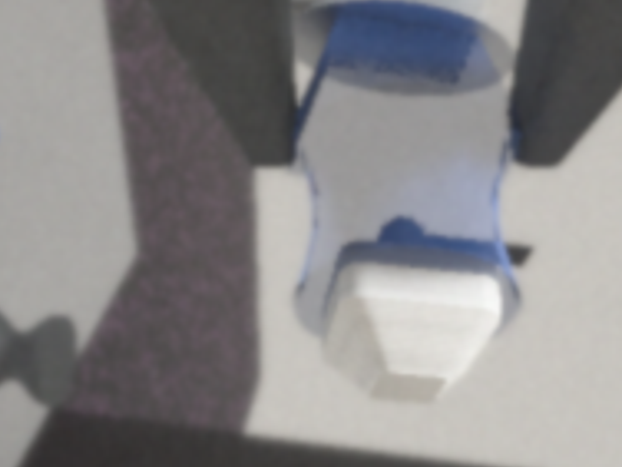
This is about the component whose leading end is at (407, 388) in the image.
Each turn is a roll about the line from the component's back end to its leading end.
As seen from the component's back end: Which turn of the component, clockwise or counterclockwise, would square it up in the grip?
Clockwise
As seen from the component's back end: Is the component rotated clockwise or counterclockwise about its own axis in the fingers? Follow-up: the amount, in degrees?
10° counterclockwise
